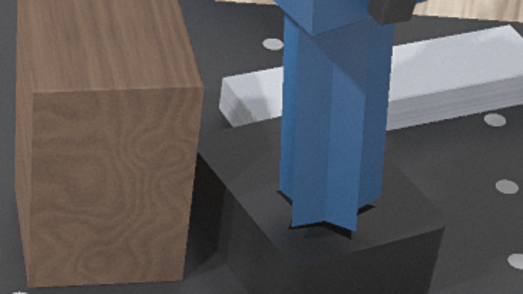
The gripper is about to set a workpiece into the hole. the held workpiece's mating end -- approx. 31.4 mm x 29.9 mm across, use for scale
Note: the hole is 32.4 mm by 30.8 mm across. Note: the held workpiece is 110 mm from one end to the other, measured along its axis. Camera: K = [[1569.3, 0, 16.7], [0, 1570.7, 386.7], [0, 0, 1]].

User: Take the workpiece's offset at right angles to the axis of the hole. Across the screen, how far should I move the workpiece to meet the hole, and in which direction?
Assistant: 1 mm to the left
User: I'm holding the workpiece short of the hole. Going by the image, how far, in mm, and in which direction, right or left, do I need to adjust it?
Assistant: 1 mm, left
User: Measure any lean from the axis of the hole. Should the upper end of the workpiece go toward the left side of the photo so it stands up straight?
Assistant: No
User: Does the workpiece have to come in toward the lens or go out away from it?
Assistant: out
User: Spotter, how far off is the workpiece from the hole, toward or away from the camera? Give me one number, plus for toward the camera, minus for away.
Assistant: +7 mm
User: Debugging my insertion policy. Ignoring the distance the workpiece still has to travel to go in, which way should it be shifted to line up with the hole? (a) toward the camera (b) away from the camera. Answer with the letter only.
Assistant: b
